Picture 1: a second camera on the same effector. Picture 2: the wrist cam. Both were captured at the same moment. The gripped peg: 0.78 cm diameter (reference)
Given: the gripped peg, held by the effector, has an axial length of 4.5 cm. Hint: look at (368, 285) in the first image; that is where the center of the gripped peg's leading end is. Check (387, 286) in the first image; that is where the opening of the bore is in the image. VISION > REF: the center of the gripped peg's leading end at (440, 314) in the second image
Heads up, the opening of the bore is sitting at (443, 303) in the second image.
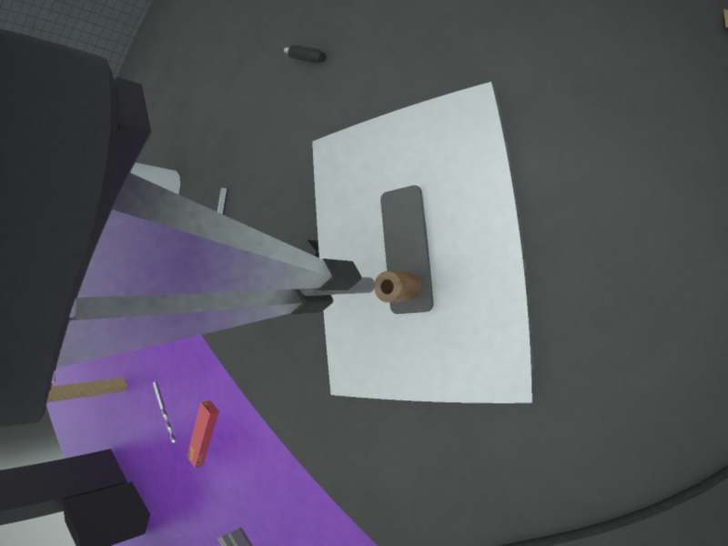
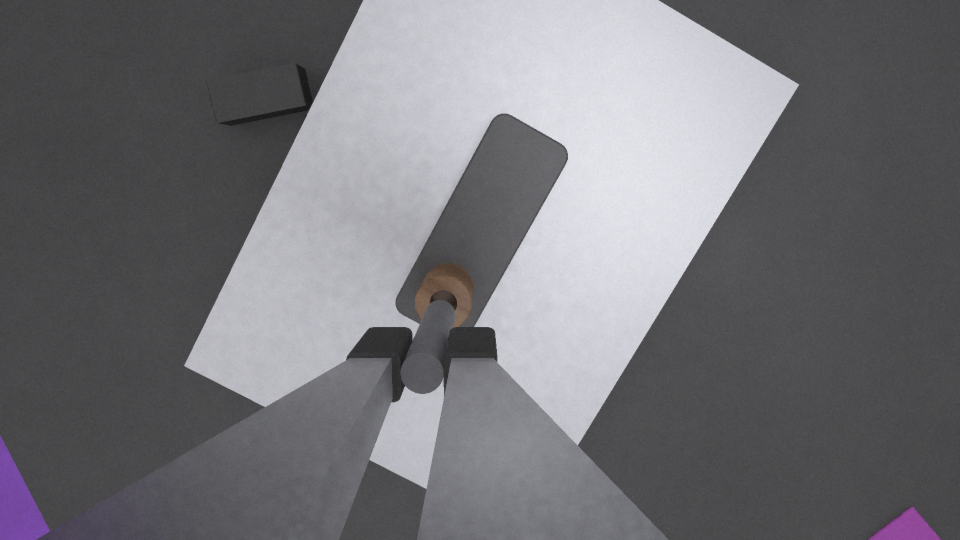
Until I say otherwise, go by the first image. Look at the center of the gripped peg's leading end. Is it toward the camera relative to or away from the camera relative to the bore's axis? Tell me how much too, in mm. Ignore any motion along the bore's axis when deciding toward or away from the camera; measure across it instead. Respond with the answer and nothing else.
Away, 0.2 mm

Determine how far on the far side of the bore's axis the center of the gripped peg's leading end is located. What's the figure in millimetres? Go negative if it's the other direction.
0.2

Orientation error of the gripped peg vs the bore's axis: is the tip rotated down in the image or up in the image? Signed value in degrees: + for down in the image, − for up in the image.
0

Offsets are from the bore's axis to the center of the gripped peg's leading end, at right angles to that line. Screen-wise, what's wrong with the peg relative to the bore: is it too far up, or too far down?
It's too far up on the screen.

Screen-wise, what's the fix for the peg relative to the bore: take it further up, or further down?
Take it further down on the screen.

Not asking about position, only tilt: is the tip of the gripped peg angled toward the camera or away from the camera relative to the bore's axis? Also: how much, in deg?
0°
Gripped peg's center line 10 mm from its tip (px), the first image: (356, 285)
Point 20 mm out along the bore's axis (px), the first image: (366, 287)
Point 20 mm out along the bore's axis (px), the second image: (438, 320)
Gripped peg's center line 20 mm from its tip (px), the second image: (433, 336)
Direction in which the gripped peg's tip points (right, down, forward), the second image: [0.00, -0.15, 0.99]
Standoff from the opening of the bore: 17.9 mm
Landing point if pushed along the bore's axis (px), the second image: (444, 300)
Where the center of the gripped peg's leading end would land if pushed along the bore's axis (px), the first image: (386, 284)
